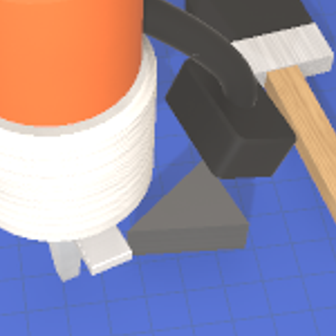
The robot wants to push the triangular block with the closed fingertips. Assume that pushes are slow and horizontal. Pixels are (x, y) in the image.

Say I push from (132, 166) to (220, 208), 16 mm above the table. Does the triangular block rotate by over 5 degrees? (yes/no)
yes
